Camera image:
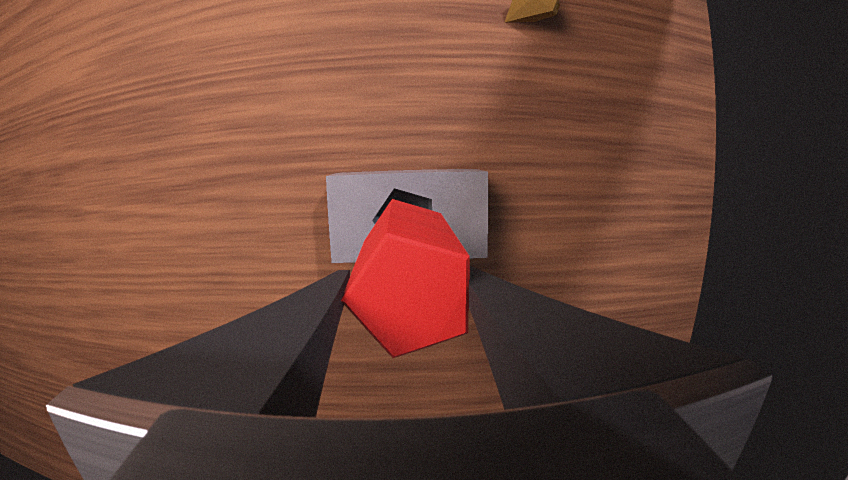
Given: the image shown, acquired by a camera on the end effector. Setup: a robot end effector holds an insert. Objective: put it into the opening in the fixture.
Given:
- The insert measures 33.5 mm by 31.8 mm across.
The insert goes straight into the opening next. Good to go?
Yes. It's lined up and straight, so guide it straight in.
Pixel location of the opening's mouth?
(405, 219)
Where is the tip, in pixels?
(406, 238)
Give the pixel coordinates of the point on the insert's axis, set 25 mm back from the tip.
(408, 253)
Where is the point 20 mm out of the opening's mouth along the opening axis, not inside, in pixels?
(405, 226)
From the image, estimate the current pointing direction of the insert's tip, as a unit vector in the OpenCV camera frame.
[-0.06, -0.22, 0.97]
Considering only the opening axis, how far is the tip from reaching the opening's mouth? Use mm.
Unclear from nearly end-on: about 38 to 60 mm. A look from the side would settle it.
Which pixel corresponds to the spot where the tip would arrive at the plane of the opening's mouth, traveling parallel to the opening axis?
(405, 219)
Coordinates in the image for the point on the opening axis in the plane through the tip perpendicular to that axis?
(406, 239)
